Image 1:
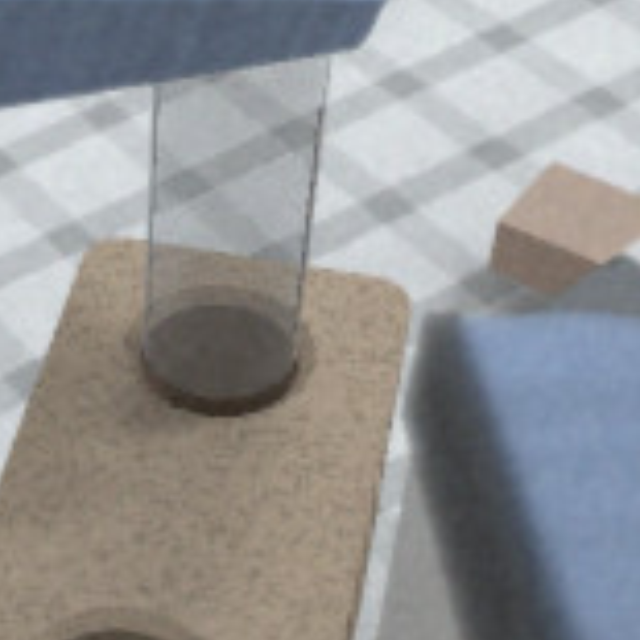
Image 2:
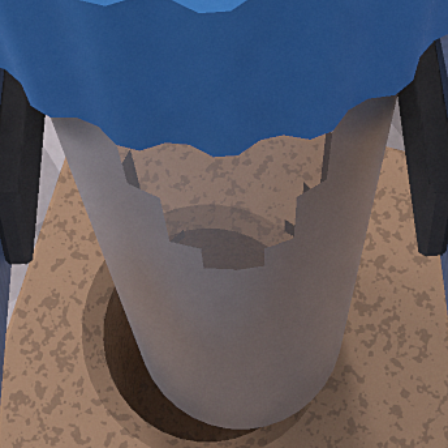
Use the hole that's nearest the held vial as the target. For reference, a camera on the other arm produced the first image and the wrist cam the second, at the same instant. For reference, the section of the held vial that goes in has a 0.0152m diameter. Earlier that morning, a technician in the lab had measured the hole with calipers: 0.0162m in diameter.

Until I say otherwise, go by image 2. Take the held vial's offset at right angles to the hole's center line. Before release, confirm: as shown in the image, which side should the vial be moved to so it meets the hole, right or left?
Left
